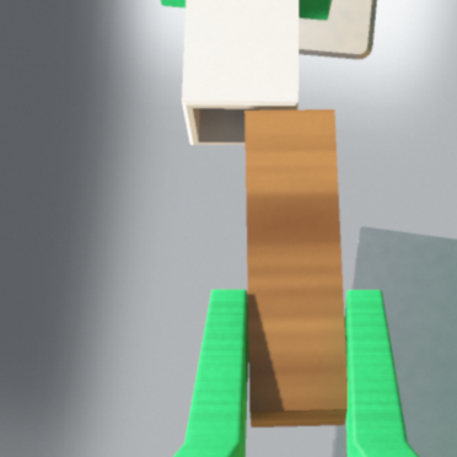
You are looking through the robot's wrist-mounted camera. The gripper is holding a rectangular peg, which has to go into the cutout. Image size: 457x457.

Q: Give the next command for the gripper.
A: Move the rectangular peg 6 mm to the left and 1 mm further from the camera. Then slide it straight in.
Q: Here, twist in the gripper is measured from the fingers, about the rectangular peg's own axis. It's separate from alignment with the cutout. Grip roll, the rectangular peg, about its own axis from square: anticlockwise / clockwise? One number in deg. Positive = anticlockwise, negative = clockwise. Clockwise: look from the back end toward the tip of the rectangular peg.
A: -1
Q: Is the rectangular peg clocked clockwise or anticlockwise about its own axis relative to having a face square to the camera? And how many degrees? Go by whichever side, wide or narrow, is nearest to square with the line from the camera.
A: 2° clockwise
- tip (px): (289, 125)
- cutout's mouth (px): (242, 126)
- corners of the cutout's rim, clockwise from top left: (192, 108), (288, 108), (289, 142), (198, 142)
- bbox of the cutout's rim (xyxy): [192, 108, 289, 142]
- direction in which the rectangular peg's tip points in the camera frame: [-0.04, -0.95, 0.32]
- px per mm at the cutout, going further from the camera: 3.7
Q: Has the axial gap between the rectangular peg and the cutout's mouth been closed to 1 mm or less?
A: yes
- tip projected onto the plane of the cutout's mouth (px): (289, 123)
